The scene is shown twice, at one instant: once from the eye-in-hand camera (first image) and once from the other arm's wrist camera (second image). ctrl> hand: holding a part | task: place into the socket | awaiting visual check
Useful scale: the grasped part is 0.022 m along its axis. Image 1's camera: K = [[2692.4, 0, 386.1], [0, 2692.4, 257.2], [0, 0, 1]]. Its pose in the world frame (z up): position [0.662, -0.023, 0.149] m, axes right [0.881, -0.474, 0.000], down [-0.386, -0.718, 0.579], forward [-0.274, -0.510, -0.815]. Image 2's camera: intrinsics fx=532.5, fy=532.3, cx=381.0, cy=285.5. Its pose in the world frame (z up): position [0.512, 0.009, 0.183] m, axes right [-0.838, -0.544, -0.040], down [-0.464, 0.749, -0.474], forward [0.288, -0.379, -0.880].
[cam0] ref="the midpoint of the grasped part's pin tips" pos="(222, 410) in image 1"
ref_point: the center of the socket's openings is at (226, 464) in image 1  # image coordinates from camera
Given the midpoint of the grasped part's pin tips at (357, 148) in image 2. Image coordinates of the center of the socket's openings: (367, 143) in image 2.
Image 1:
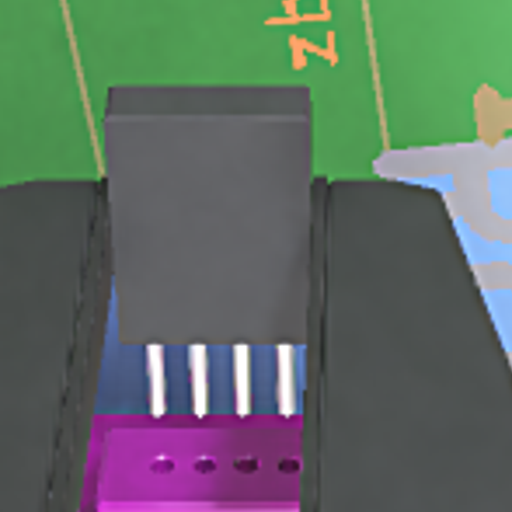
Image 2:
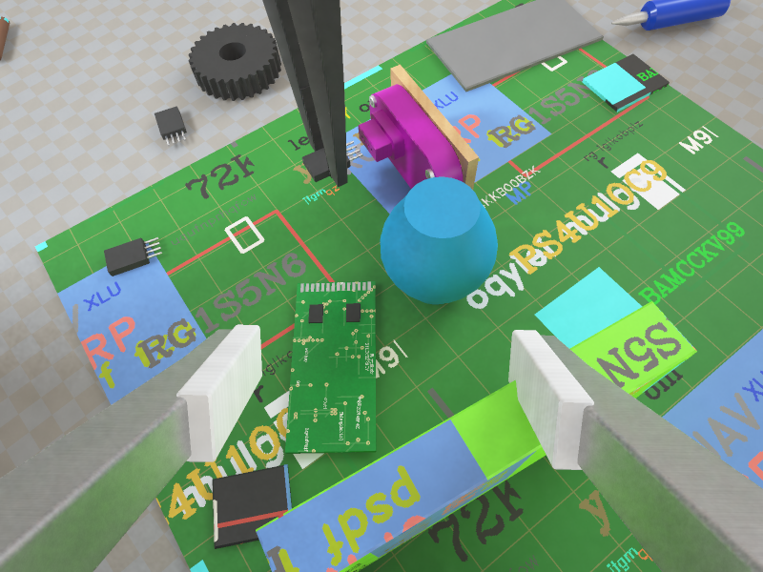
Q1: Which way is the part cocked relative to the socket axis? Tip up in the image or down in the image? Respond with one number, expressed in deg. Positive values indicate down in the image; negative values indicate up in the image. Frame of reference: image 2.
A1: 0

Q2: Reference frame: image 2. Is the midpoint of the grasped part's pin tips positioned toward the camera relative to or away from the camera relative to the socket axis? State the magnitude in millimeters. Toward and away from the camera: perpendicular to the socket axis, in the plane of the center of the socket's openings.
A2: 0 mm

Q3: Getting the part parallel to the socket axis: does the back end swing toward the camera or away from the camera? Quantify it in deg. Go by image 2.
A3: 0°

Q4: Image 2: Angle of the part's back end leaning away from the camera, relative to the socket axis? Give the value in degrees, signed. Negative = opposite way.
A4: 0
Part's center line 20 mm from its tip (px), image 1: (208, 125)
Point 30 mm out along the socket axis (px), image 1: (206, 33)
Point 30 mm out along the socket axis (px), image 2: (298, 174)
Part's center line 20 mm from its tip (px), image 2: (312, 168)
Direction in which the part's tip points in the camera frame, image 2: [0.88, -0.44, 0.20]
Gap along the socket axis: 4 mm
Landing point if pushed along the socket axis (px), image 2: (367, 144)
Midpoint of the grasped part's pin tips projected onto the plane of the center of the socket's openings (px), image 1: (224, 464)
